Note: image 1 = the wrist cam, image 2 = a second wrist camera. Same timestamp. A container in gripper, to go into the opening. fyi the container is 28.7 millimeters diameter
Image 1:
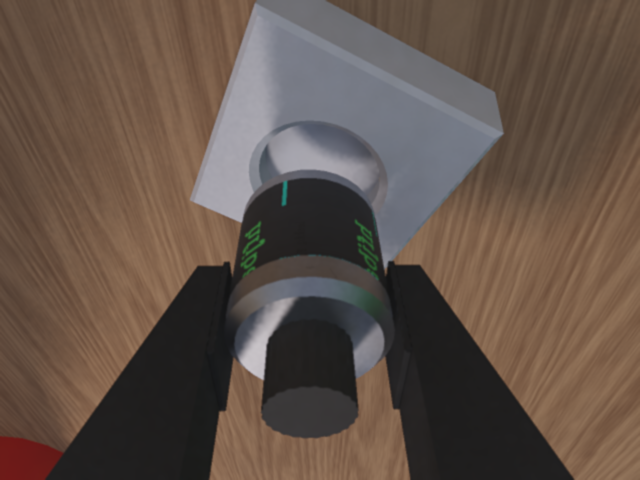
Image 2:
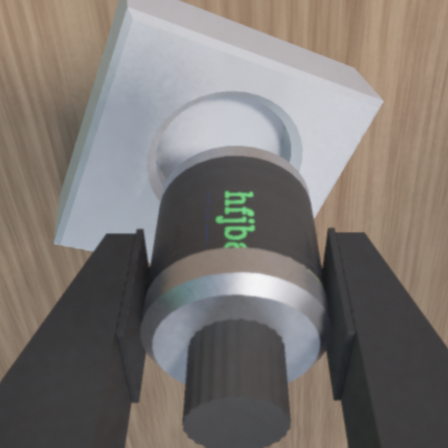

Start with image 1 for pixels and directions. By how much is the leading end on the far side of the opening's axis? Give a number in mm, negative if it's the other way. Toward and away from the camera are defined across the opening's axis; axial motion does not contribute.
-0.1

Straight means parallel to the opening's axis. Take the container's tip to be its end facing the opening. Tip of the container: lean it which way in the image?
Right

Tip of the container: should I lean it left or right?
Right.

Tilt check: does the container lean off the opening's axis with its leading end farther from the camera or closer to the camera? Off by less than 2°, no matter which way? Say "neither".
Farther

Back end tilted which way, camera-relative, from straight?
Toward the camera.

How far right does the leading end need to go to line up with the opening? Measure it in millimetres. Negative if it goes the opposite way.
-0.4
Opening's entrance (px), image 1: (317, 183)
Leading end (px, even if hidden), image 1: (309, 220)
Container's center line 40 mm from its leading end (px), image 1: (309, 377)
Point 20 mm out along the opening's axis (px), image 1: (301, 240)
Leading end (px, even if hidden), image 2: (235, 200)
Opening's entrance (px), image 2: (226, 164)
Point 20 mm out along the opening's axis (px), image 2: (244, 220)
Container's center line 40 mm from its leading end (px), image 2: (236, 384)
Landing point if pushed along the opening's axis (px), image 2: (224, 164)
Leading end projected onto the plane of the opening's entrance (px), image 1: (318, 183)
